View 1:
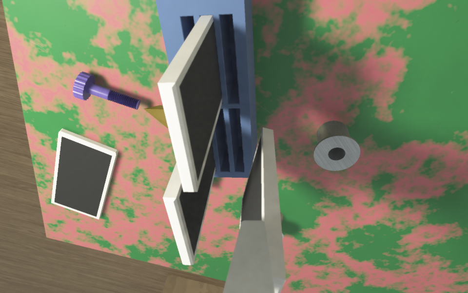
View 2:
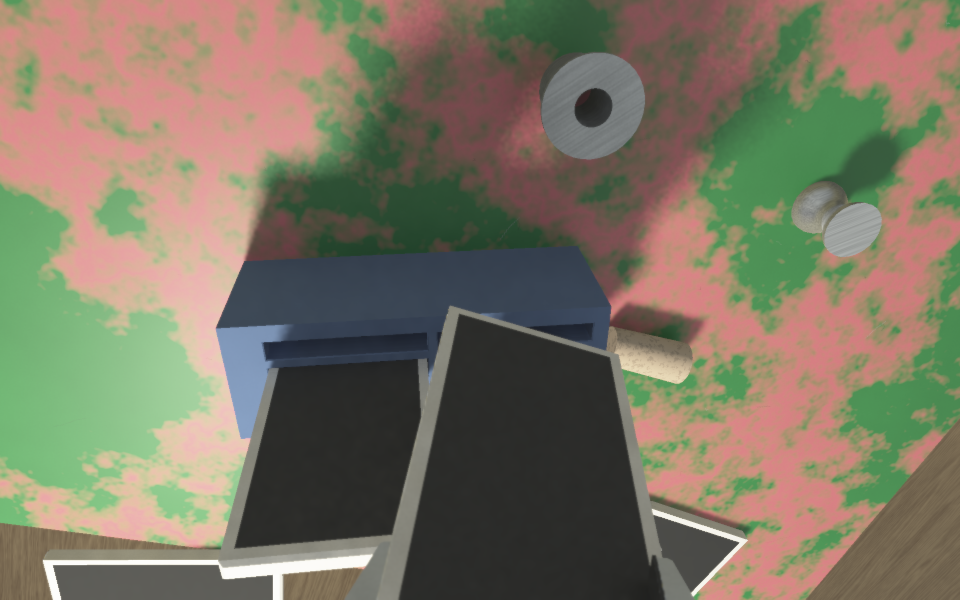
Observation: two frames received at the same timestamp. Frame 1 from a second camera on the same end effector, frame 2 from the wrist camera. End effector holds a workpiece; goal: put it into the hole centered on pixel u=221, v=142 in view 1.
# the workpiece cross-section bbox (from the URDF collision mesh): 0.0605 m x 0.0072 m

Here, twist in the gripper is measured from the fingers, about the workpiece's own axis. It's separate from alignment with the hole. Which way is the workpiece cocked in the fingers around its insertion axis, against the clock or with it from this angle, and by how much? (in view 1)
With the clock, 16°
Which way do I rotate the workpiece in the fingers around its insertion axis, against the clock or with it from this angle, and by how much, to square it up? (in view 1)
Against the clock, 16°
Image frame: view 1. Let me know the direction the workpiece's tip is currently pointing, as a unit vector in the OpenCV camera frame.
[0.07, -0.45, 0.89]
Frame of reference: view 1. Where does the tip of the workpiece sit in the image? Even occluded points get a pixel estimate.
(256,165)
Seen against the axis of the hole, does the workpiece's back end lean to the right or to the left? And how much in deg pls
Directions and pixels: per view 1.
1° right
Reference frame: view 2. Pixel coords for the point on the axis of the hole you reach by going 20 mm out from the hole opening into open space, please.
(523,392)
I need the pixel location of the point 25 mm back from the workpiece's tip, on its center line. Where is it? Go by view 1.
(256,185)
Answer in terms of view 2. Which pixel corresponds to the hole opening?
(515,361)
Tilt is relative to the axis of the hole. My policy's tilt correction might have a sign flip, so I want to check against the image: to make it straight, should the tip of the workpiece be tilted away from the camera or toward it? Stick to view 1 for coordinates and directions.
The tip should be tilted toward the camera.
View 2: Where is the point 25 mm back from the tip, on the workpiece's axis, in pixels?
(531,377)
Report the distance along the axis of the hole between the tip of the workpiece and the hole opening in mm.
25.8 mm
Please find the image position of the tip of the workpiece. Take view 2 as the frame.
(531,336)
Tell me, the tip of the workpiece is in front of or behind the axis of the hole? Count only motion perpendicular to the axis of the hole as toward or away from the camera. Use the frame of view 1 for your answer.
In front
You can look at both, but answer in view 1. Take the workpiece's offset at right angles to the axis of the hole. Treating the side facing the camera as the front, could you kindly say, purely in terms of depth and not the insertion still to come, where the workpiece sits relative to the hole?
In front of it
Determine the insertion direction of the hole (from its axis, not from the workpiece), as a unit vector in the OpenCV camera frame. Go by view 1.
[0.11, -0.61, 0.78]
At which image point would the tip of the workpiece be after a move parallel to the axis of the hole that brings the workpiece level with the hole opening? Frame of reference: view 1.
(258,143)
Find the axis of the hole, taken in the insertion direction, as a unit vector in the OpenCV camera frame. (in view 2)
[-0.11, -0.50, 0.86]
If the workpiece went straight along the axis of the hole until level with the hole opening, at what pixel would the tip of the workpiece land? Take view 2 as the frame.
(519,299)
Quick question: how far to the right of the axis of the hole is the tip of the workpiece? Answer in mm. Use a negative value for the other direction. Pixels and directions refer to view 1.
+28.4
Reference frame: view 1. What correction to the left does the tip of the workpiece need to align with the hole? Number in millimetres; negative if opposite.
+28.4
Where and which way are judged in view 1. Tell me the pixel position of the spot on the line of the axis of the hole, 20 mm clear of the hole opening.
(217,159)
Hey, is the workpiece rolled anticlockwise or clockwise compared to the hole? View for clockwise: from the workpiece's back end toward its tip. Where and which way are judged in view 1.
Clockwise
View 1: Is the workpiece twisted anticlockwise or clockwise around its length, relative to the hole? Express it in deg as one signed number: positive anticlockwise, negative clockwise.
-16
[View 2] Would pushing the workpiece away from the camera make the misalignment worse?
No
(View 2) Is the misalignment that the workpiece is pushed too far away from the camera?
No
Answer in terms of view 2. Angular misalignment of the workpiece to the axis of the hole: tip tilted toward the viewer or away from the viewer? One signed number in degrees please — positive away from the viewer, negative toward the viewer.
+6
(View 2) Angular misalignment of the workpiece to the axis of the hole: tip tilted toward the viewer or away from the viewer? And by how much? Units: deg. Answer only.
6° away
